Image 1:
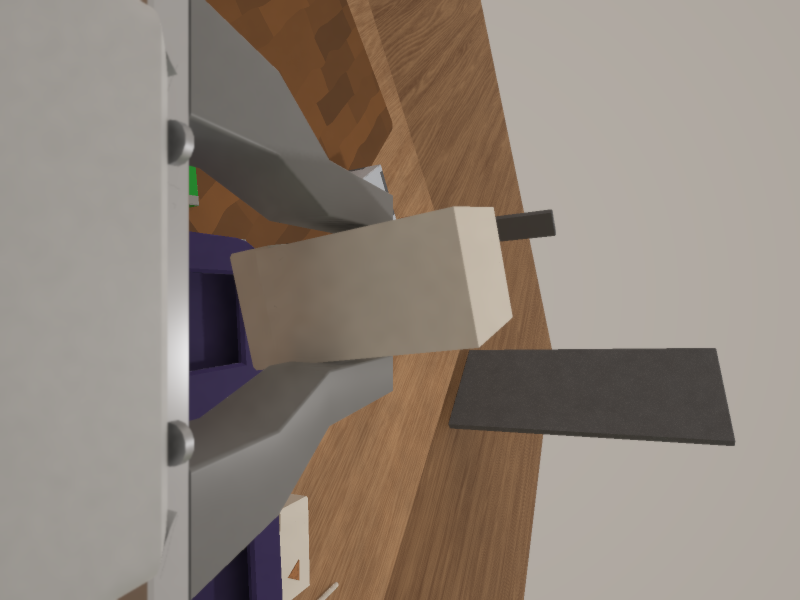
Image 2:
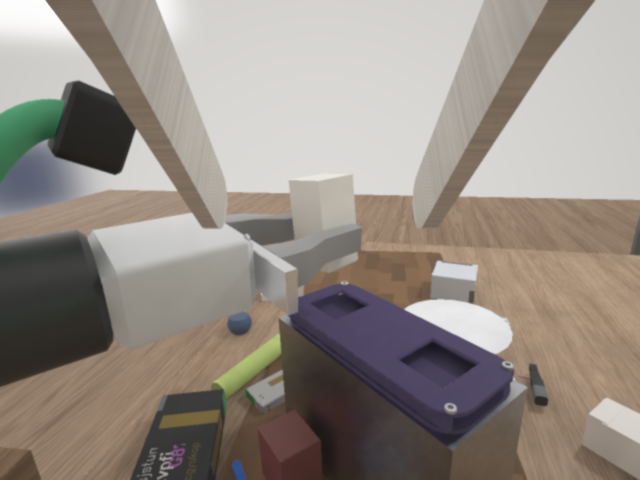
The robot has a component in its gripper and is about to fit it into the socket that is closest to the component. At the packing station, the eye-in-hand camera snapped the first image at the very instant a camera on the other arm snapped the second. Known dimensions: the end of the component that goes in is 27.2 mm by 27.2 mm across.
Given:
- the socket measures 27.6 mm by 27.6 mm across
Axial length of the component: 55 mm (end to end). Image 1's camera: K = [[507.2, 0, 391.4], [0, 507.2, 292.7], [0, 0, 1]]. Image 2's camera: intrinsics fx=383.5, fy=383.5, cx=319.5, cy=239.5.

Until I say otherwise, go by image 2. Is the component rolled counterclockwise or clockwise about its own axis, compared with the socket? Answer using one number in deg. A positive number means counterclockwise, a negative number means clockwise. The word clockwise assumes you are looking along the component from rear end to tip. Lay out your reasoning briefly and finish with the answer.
Across its tip, its midline runs from (313, 269) to (341, 257)
Matched to the socket, that would run from (311, 268) to (343, 258)
So it's rolled about 8° counterclockwise
Answer: +8

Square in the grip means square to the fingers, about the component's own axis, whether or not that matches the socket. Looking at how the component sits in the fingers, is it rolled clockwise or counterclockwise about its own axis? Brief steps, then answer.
Across its tip, its midline runs from (313, 269) to (341, 257)
Square in the fingers, that would run from (311, 268) to (343, 258)
So it's rolled about 9° counterclockwise
Answer: counterclockwise

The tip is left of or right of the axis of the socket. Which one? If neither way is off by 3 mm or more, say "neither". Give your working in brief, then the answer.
Tip at (328, 263), socket at (338, 303)
Gap along the axis ≈ 29.1 mm
Pushed straight in, it lands at (329, 303)
Its miss has a component of 9.4 px left
Scale that way ≈ 1.51 px/mm
Offset = 9.4 / 1.51 = 6.2 mm
Answer: left

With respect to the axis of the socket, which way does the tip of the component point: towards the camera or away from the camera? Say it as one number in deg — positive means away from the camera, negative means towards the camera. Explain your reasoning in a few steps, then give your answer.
If it were straight, the component would be seen about 68° from end-on
It's seen about 71° from end-on
Its rear end leans 71 - 68 = 3° away from the camera, so its tip points towards the camera
Answer: -3

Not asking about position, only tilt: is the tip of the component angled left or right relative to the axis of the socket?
right

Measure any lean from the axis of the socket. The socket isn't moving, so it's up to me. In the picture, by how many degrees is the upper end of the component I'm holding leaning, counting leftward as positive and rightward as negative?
3°
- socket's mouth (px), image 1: (208, 320)
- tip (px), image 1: (276, 303)
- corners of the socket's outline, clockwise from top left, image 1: (165, 270), (240, 274), (244, 362), (170, 375)
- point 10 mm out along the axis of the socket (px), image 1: (234, 319)
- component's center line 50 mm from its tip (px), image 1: (464, 272)
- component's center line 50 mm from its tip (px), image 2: (321, 185)
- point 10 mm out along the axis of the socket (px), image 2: (338, 289)
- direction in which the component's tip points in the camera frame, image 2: [0.09, 0.96, 0.26]
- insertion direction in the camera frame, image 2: [0.03, 0.95, 0.32]
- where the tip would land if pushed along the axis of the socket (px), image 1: (193, 308)

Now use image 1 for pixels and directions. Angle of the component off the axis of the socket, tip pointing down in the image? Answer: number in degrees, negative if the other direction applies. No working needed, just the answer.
+5

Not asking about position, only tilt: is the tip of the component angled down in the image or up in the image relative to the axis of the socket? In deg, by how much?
down, 5°

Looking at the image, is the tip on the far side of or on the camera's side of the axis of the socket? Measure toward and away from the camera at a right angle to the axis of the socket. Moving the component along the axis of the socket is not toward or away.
camera's side

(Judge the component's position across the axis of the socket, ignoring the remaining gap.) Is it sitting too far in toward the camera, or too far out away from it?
Too far in toward the camera
